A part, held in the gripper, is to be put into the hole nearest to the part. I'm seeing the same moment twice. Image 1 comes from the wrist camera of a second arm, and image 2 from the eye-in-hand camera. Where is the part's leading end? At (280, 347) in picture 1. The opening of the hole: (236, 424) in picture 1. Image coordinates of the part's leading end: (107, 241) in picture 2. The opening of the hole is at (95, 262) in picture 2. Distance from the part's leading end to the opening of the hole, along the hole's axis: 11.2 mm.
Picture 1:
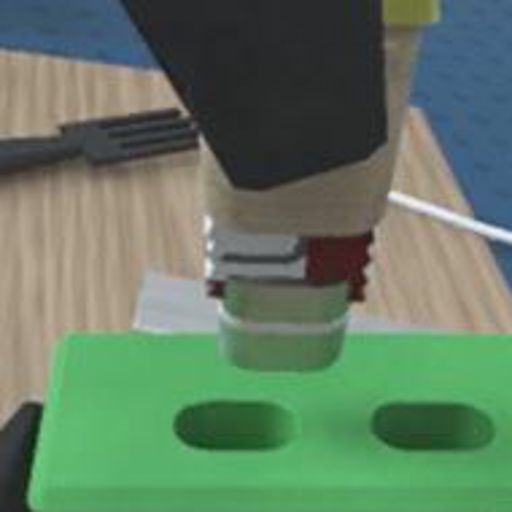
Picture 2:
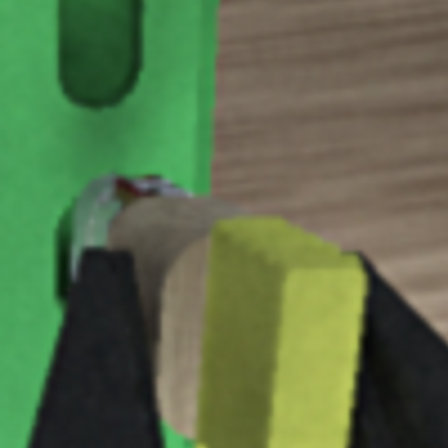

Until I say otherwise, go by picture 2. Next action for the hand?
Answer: Swing the part's tail end 11° left, pivoting on its tip. Twist it 2° counterclockwise, as seen from its tail end. Shift the part 4.5 mm toward the bottom of the picture. Then slide it straight in.

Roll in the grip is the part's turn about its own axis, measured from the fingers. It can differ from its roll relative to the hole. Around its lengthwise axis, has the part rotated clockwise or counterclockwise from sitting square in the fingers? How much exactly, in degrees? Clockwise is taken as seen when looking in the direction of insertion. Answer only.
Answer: 0°
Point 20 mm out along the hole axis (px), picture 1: (239, 274)
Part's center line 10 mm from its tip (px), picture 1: (286, 276)
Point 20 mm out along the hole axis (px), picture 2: (113, 309)
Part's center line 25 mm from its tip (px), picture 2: (190, 302)
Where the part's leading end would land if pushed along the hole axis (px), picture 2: (97, 219)
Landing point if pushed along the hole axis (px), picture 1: (275, 425)

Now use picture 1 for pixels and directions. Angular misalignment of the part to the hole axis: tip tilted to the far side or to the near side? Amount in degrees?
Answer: 11° to the far side

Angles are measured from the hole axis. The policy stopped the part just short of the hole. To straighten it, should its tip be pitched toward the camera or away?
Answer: Its tip should be pitched toward the camera.
